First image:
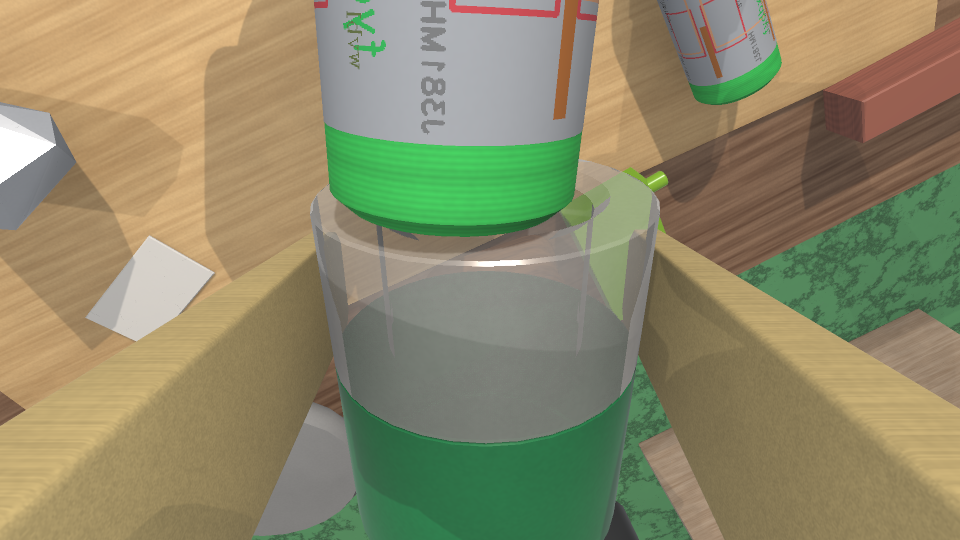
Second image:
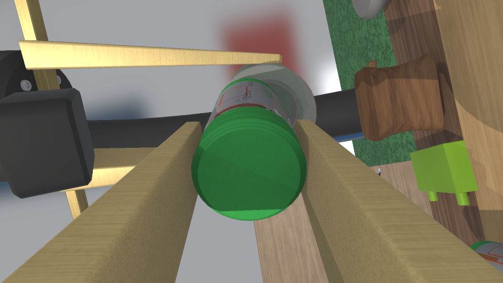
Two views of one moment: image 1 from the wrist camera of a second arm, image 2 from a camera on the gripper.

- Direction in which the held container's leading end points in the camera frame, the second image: [-0.01, -0.38, 0.93]
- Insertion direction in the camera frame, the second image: [0.01, -0.33, 0.94]
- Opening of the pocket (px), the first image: x=484, y=190
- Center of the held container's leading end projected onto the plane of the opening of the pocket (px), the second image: x=247, y=108
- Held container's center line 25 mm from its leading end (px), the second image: x=248, y=126
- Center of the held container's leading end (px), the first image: x=452, y=199
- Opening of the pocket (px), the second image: x=266, y=116
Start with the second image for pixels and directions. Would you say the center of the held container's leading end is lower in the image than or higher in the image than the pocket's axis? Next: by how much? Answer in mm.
3.8 mm higher
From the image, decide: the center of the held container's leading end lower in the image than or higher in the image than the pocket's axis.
Higher
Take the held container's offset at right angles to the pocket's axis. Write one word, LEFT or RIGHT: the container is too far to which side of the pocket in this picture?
LEFT
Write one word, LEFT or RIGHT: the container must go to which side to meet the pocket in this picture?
RIGHT
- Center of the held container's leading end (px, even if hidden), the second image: x=247, y=109
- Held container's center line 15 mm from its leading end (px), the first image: x=455, y=72
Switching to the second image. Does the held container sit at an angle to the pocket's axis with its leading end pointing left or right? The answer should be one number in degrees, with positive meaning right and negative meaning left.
-1
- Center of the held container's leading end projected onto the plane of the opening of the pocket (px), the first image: x=453, y=212
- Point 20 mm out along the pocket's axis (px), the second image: x=268, y=127
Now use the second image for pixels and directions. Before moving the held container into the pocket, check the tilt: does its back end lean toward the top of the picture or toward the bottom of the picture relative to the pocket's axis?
Down
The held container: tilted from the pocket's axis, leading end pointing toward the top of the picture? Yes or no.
Yes
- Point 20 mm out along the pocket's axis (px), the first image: x=483, y=37
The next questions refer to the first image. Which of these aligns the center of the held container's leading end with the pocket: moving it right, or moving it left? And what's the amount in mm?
4.2 mm right
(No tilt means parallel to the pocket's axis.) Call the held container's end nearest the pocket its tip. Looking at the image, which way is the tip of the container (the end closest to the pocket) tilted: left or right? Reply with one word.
left
